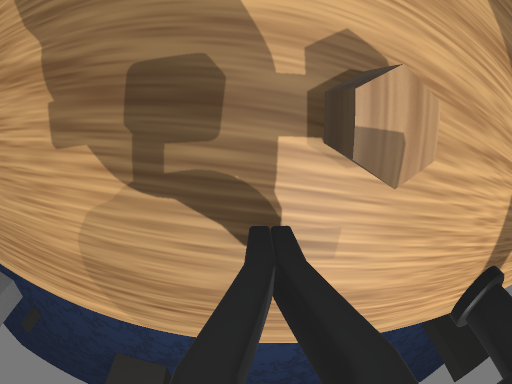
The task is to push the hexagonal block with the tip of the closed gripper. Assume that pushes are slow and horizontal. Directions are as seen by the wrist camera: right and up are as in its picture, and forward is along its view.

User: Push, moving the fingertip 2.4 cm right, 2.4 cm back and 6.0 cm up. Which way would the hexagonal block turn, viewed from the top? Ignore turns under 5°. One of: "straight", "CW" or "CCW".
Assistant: CW

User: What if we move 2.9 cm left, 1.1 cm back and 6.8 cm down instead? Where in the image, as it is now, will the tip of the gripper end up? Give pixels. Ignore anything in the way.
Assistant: (211, 370)

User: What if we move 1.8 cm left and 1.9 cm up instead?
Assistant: (229, 204)

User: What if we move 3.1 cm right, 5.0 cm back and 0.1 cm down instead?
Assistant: (391, 286)
